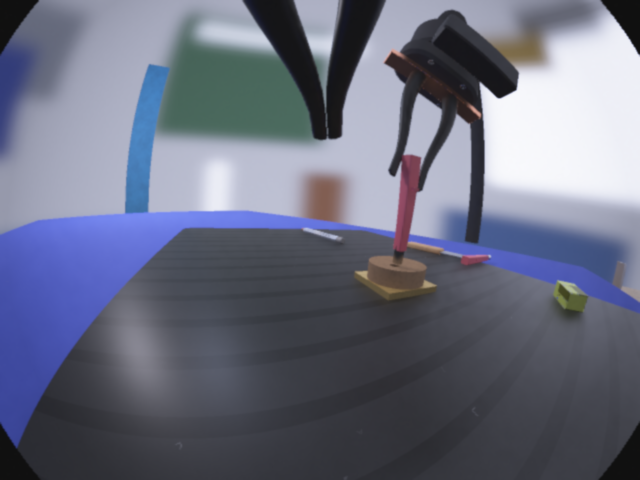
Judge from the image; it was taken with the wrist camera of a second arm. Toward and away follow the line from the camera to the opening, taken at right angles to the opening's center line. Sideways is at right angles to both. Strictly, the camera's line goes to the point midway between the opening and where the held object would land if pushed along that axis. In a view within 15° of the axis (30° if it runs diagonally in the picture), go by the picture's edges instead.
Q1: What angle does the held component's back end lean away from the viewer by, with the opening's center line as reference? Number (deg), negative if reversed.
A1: -4
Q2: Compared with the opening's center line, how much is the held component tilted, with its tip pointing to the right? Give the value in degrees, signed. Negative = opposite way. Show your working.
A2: Tip at (397, 262)
50 mm back along its center line: (408, 190)
If it were straight, that would be at (405, 190)
The difference has a component of 2.9 px to the right
At about 1.46 px/mm, that's 2.9 / 1.46 = 2.0 mm
Its back end leans asin(2.0 / 50) = 2° that way, so its tip points to the left
Answer: -2
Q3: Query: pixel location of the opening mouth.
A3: (394, 265)
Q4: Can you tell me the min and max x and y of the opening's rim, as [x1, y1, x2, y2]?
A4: [389, 264, 400, 266]
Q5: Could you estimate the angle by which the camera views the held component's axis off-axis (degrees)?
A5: 73°
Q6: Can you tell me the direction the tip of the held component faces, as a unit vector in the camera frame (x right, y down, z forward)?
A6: [-0.09, 0.97, 0.23]
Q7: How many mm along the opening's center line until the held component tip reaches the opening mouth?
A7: 2.9 mm
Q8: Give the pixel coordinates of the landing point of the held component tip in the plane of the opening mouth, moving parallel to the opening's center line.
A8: (396, 266)
